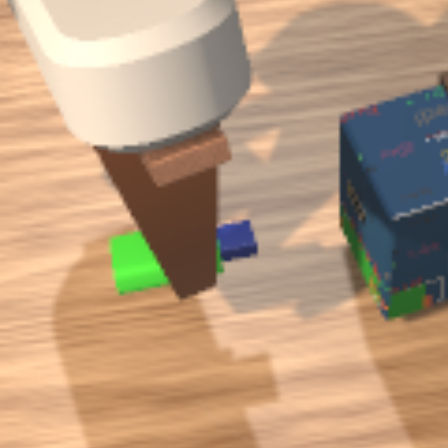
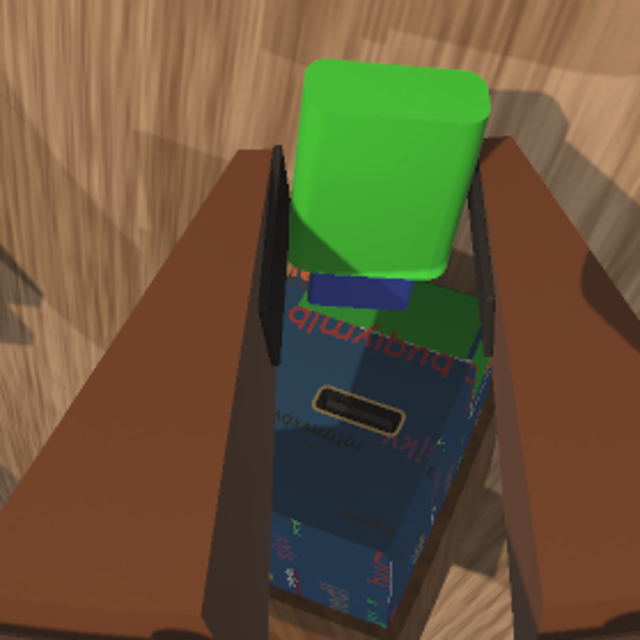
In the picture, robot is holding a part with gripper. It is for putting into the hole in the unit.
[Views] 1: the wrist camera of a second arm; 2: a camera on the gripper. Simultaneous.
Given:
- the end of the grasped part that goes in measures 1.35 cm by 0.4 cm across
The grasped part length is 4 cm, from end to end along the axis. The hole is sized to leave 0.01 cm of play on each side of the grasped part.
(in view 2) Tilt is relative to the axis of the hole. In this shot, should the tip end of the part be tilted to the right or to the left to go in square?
It should be tilted to the right.
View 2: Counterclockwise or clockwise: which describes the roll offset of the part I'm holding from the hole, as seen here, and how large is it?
Counterclockwise, 22.7°.
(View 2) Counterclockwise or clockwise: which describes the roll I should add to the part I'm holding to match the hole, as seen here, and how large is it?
Clockwise, 22.7°.
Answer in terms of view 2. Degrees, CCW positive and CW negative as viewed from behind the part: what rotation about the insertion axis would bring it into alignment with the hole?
-22.7°
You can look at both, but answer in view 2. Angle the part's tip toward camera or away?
toward
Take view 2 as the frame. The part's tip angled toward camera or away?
away
